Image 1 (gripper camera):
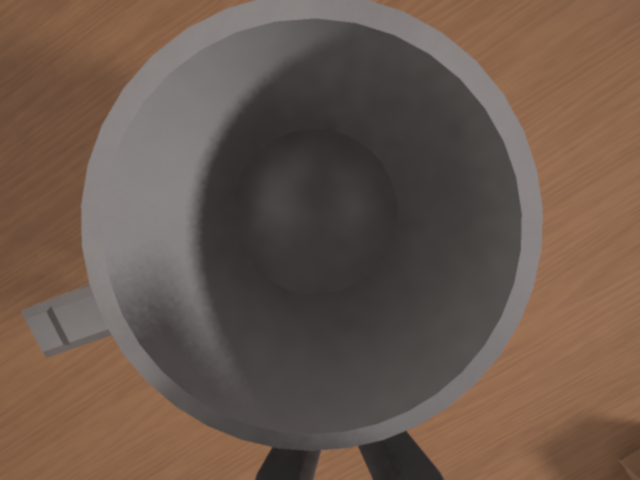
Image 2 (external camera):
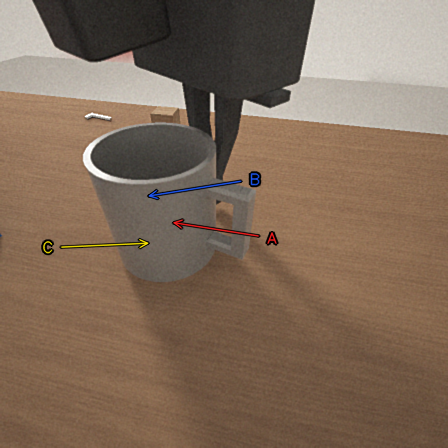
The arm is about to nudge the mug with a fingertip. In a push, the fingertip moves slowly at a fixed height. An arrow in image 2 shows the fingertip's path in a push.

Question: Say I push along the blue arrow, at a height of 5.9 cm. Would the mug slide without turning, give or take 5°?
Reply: No.
